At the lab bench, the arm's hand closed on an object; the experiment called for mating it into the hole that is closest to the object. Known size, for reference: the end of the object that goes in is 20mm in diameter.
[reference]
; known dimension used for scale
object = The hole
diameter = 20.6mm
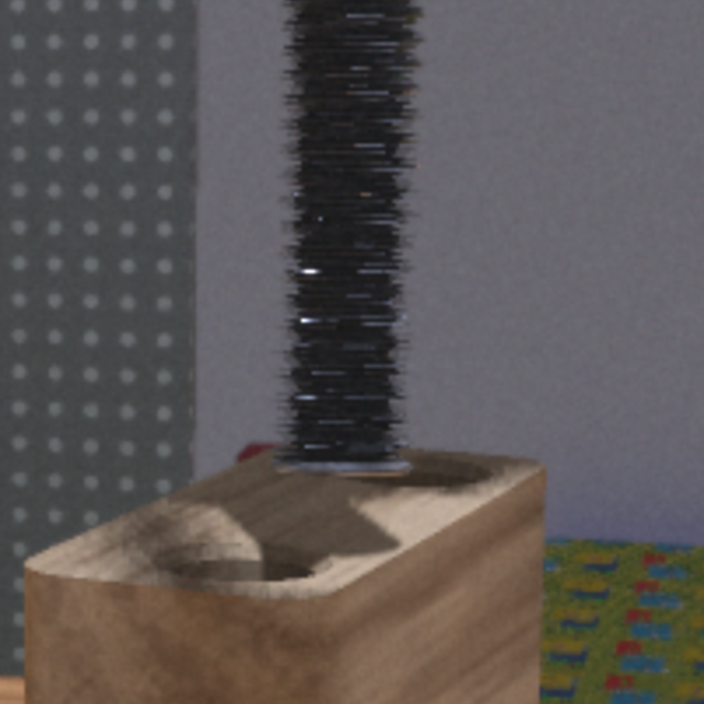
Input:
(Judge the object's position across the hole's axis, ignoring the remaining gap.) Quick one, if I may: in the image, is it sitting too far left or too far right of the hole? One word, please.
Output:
right
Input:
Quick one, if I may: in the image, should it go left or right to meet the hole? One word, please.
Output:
left
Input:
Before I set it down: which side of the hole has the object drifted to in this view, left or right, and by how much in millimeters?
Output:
Right, 13.2 millimeters
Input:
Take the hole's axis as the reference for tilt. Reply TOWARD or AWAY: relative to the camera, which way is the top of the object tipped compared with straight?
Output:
AWAY
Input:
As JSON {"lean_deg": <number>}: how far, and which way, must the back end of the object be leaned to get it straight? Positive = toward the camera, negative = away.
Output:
{"lean_deg": 8}
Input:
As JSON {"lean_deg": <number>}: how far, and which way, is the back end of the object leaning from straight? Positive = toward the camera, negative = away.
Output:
{"lean_deg": -8}
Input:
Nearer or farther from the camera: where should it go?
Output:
nearer
